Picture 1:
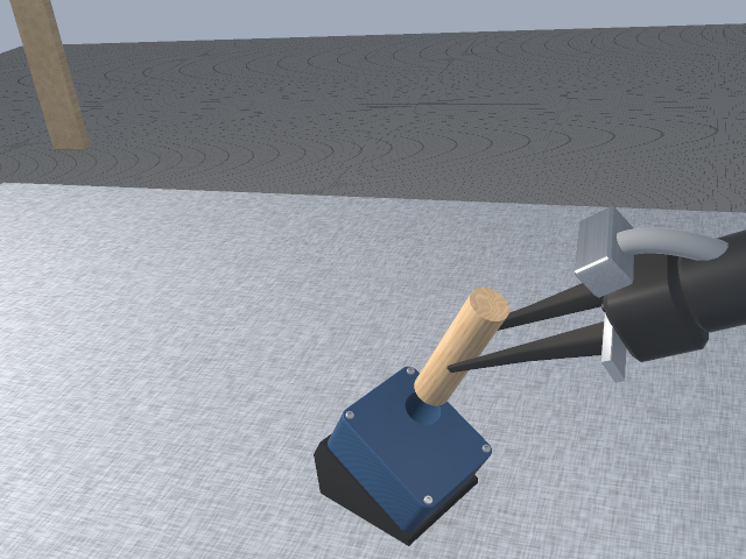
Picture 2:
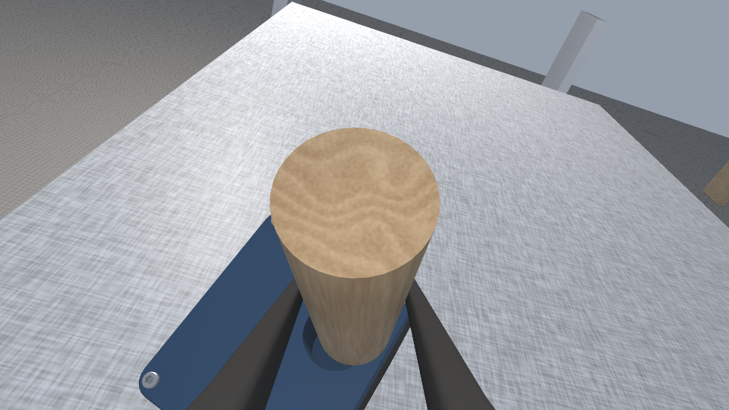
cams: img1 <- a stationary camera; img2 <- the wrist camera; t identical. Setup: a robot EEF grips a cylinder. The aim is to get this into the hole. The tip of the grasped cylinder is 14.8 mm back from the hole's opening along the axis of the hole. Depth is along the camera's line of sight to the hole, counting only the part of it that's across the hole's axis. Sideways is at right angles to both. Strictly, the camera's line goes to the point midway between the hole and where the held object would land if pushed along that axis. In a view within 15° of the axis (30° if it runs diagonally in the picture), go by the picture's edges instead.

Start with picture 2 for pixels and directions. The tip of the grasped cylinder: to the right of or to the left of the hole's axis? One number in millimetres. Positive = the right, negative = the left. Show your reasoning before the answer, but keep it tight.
Tip at (354,326), hole at (336,334)
Gap along the axis ≈ 14.8 mm
Pushed straight in, it lands at (354,334)
Its miss has a component of 17.8 px to the right
Scale that way ≈ 2.57 px/mm
Offset = 17.8 / 2.57 = 6.9 mm
Answer: 6.9
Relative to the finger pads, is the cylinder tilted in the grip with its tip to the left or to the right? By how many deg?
1 degree left
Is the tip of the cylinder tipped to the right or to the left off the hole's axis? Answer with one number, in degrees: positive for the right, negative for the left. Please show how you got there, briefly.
Tip at (354,326)
50 mm back along its center line: (354,287)
If it were straight, that would be at (352,285)
The difference has a component of 2.1 px to the right
At about 3.89 px/mm, that's 2.1 / 3.89 = 0.5 mm
Its back end leans asin(0.5 / 50) = 1° that way, so its tip points to the left
Answer: -1
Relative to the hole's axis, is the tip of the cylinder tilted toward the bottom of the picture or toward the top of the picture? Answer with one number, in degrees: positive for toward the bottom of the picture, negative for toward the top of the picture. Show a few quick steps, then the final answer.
Tip at (354,326)
50 mm back along its center line: (354,287)
If it were straight, that would be at (352,285)
The difference has a component of 2.2 px toward the bottom of the picture
At about 3.78 px/mm, that's 2.2 / 3.78 = 0.6 mm
Its back end leans asin(0.6 / 50) = 1° that way, so its tip points toward the top of the picture
Answer: -1
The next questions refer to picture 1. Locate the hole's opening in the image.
(423,408)
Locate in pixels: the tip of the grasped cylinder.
(432,389)
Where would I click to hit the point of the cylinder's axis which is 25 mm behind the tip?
(445,370)
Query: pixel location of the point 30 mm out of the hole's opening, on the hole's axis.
(437,385)
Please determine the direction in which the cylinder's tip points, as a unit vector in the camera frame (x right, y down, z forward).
[-0.30, 0.62, 0.72]
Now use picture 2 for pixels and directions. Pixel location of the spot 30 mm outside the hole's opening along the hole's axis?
(332,316)
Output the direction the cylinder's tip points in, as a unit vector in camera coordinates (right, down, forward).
[-0.03, 0.45, 0.89]
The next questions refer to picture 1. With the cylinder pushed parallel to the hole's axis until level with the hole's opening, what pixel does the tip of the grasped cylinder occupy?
(424,400)
